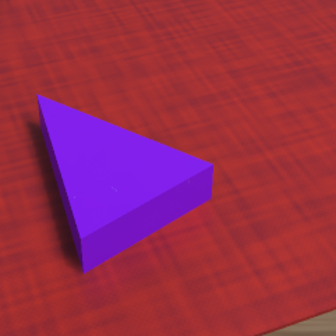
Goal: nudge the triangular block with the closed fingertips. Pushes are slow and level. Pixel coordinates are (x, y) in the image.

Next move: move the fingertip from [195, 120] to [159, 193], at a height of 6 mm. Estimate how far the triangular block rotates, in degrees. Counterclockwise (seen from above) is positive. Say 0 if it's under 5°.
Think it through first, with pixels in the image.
In the image, it goes mostly down.
The center of mass is at [108, 177].
The push's line passes right of the center of mass.
Pushing down, right of the center of mass, turns it clockwise.
Answer: -39
